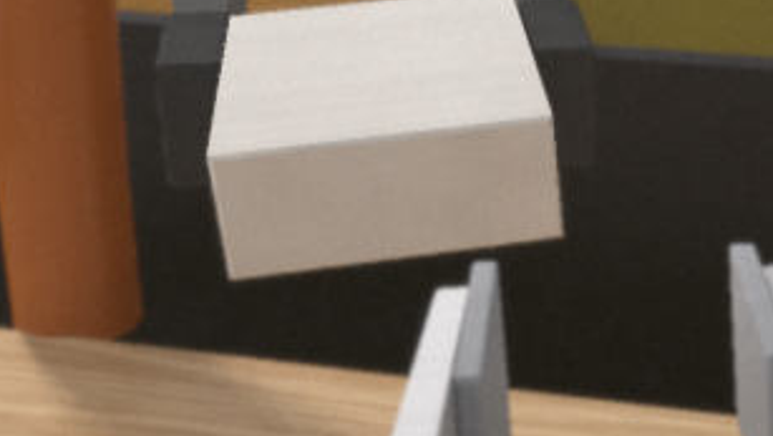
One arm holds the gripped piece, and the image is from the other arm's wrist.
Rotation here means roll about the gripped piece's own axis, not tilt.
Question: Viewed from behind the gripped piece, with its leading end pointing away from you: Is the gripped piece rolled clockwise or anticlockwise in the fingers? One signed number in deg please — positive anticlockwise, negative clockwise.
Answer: -4

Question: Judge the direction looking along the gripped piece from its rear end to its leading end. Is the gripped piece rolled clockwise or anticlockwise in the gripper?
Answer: Clockwise
